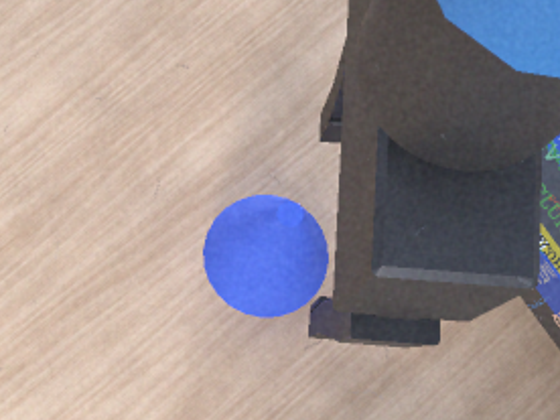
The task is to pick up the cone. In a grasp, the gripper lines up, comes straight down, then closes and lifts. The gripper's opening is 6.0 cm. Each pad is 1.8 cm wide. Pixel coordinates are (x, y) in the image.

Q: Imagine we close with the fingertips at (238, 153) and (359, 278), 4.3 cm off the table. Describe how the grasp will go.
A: It's held firmly, and lifts cleanly.
